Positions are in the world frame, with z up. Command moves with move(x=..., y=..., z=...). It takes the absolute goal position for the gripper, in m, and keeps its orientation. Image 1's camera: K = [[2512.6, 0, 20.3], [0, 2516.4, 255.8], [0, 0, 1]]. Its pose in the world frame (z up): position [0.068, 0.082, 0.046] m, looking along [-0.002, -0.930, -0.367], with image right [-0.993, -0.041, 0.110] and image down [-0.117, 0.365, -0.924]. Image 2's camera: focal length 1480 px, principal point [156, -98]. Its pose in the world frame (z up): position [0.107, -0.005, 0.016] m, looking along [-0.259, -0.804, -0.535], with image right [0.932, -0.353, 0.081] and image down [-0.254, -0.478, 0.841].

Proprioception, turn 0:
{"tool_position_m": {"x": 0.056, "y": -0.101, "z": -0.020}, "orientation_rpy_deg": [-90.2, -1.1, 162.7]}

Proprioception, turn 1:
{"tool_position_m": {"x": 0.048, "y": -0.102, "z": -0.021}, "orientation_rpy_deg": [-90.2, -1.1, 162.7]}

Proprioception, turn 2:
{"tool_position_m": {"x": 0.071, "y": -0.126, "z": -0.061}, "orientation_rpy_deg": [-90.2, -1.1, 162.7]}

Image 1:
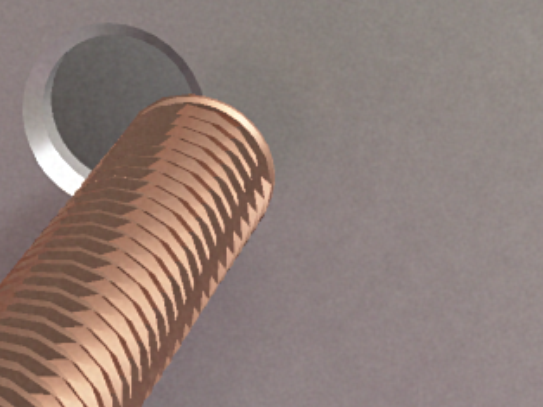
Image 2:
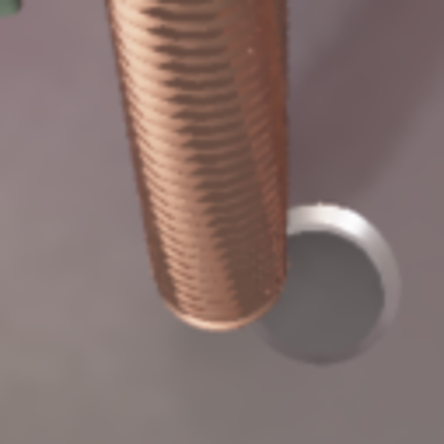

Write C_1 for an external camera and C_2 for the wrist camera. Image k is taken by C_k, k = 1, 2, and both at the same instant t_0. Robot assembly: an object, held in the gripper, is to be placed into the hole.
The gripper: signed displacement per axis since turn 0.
{"x": 0.015, "y": -0.025, "z": -0.041}

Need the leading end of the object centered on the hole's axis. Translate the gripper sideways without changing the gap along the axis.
move(x=0.085, y=-0.130, z=-0.061)
